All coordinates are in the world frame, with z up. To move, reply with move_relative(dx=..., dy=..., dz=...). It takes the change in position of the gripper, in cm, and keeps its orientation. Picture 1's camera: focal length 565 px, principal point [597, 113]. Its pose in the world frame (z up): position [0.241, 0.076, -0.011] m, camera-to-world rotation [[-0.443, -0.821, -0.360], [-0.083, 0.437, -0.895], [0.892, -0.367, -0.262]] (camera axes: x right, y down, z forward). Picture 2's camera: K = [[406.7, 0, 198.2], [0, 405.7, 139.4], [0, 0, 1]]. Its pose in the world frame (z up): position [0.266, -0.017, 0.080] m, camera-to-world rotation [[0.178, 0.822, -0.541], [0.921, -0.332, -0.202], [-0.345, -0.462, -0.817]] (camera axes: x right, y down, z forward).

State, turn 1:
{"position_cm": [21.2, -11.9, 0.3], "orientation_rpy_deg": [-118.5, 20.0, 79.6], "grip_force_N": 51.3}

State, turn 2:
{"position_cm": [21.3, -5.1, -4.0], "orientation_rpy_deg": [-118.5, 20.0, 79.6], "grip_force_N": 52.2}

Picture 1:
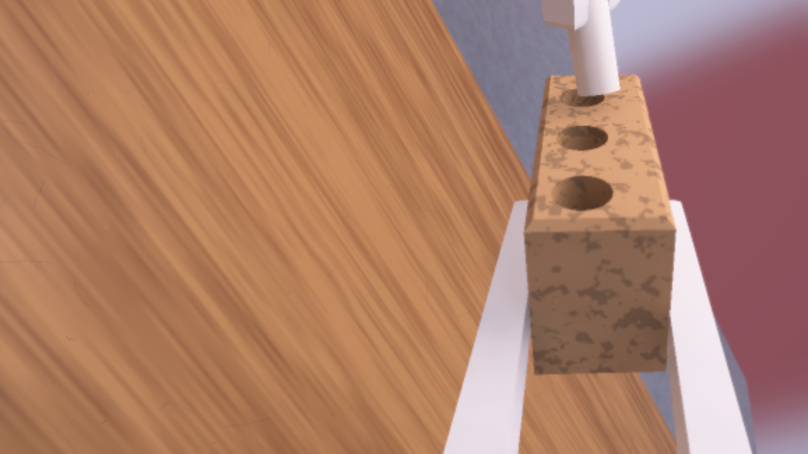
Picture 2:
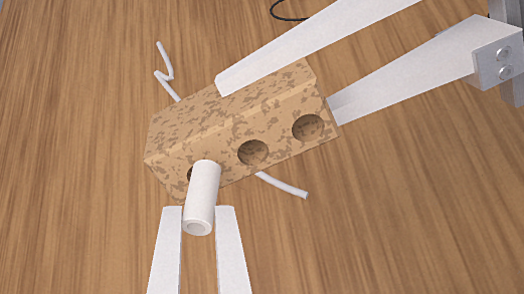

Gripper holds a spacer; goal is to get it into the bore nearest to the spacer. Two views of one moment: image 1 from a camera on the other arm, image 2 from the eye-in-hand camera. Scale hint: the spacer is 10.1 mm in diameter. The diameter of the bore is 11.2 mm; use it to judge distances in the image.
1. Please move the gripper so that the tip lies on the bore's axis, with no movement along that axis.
move_relative(dx=0.2, dy=-0.4, dz=-0.4)
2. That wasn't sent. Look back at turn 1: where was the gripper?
[21.2, -11.9, 0.3]
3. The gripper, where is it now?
[21.3, -5.1, -4.0]
